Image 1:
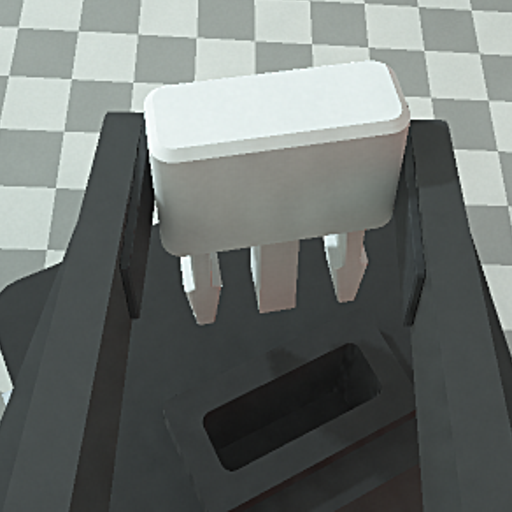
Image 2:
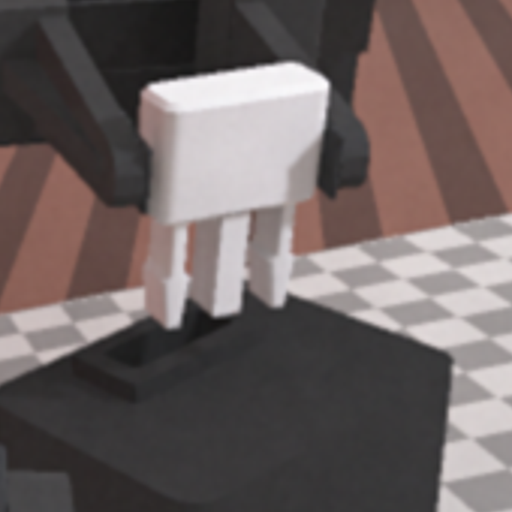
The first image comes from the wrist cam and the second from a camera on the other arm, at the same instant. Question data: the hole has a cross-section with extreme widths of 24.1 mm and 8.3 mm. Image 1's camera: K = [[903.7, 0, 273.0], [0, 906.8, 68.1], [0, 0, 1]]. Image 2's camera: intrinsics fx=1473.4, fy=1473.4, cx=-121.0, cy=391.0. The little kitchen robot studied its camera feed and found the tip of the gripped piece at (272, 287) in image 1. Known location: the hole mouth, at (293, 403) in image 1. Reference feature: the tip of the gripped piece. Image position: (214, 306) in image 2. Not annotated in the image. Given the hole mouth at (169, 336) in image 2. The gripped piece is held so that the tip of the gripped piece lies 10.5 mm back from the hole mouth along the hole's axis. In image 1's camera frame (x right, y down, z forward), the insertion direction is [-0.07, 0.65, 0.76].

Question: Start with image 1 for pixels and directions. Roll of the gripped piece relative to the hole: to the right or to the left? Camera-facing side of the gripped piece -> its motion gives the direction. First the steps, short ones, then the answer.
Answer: Across its tip, its midline runs from (194, 299) to (348, 275)
Matched to the hole, that would run from (200, 320) to (339, 255)
So it's rolled about 18° to the left
Final answer: left
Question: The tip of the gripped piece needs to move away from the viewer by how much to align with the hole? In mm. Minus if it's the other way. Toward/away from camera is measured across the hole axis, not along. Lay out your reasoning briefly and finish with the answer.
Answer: Image 1: tip at (272, 287), hole at (293, 403)
Image 2: tip at (214, 306), hole at (169, 336)
Let g be the gap along the axis, d the offset away from image 1's camera, and s the offset to the right in image 1
s ≈ -5.6 mm
In image 1 it looks 13.4 mm out along the axis: 0.36 g + 0.93 d + 0.06 s = 13.4
In image 2 it looks 4.9 mm out along the axis: 0.89 g - 0.45 d - 0.07 s = 4.9
Solving: g = 10.5 mm, d = 10.7 mm
Final answer: -10.7
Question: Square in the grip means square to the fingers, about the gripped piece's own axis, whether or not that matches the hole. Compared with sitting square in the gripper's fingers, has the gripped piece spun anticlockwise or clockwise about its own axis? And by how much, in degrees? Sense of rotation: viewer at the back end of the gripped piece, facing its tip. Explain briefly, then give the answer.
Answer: Across its tip, its midline runs from (194, 299) to (348, 275)
Square in the fingers, that would run from (193, 285) to (350, 289)
So it's rolled about 12° anticlockwise
Final answer: 12 degrees anticlockwise
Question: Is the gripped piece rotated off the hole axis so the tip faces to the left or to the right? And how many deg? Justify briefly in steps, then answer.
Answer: Tip at (272, 287)
30 mm back along its center line: (275, 145)
If it were straight, that would be at (290, 156)
The difference has a component of 17.0 px to the left
At about 9.18 px/mm, that's 17.0 / 9.18 = 1.9 mm
Its back end leans asin(1.9 / 30) = 4° that way, so its tip points to the right
Final answer: 4 degrees right
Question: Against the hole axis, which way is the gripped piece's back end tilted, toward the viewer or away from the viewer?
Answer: away
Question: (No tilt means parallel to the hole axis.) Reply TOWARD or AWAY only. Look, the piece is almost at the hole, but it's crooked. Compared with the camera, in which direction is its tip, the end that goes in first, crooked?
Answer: TOWARD
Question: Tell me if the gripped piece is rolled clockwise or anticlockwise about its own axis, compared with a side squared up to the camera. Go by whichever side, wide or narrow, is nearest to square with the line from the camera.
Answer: anticlockwise
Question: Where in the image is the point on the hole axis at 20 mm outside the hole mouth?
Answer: (308, 340)
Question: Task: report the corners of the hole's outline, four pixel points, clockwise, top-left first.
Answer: (198, 416), (354, 339), (385, 391), (226, 475)
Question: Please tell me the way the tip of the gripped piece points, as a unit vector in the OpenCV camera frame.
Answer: [-0.01, 0.69, 0.72]
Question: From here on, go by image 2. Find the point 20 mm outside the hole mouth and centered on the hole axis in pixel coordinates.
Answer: (169, 227)
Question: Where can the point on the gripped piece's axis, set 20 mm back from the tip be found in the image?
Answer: (225, 190)
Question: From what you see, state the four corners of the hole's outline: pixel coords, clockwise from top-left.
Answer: (100, 353), (200, 306), (236, 320), (135, 369)
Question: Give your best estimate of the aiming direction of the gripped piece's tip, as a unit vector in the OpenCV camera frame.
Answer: [0.03, 0.85, 0.52]
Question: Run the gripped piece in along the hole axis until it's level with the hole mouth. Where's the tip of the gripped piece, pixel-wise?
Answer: (213, 364)
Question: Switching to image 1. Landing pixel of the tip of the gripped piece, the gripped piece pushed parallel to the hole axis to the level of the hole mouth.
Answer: (267, 322)
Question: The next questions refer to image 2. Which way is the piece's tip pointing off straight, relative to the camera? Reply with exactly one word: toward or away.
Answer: away
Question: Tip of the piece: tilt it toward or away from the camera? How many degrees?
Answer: Toward, 2°
